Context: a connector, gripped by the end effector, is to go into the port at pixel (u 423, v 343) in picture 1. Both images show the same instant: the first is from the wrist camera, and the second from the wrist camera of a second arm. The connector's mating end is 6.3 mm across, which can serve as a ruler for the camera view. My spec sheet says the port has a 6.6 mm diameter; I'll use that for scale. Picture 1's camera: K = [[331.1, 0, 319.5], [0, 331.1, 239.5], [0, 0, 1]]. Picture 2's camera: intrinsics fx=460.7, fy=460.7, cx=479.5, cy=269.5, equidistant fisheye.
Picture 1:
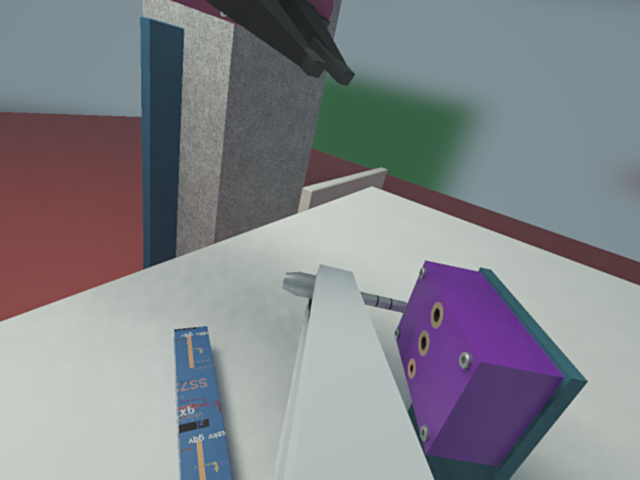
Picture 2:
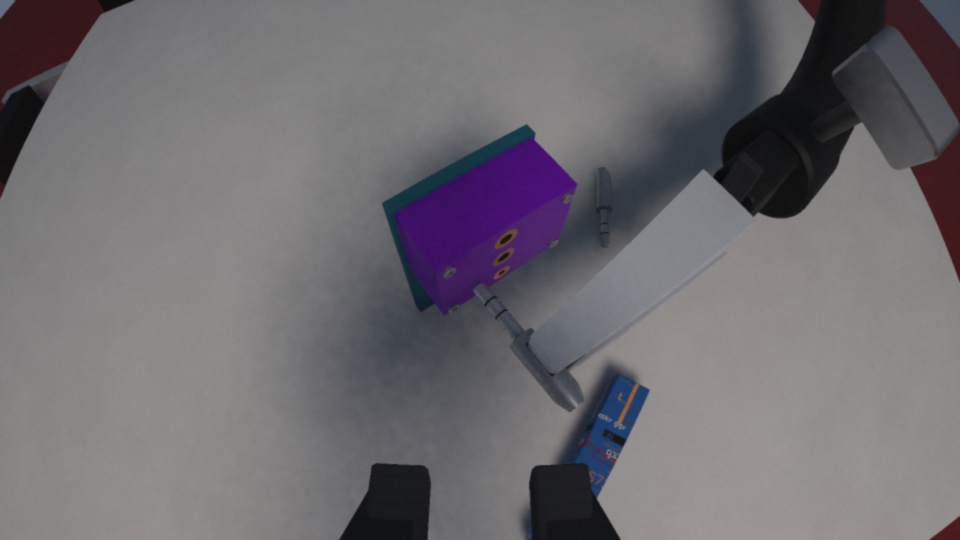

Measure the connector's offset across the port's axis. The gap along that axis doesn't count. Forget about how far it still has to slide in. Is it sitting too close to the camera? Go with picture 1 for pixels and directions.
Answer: No
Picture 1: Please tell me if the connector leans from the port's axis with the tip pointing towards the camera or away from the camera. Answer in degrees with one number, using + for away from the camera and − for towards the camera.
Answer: 3
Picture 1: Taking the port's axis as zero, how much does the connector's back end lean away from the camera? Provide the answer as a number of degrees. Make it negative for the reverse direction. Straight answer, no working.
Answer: -3
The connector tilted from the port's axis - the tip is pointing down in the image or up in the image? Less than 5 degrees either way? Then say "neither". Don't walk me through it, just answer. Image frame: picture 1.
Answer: neither
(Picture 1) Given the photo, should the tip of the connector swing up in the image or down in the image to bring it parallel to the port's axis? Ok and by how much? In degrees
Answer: 1 degree up
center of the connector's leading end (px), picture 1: x=405, y=307
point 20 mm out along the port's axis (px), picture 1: x=384, y=335
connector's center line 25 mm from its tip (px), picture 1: x=361, y=297
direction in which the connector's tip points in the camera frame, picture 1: [0.97, 0.23, 0.12]
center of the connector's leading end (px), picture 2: x=477, y=285
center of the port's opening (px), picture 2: x=503, y=257
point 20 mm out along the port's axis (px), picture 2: x=530, y=289
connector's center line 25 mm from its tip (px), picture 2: x=513, y=328
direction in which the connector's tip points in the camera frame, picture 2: [-0.60, -0.71, 0.37]
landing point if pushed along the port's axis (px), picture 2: x=469, y=274
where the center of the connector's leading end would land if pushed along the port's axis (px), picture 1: x=417, y=310
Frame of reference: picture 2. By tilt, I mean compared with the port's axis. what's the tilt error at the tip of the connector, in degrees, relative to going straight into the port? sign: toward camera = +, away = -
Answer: -2°
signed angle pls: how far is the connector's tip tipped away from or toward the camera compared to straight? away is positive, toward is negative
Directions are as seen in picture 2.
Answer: +2°
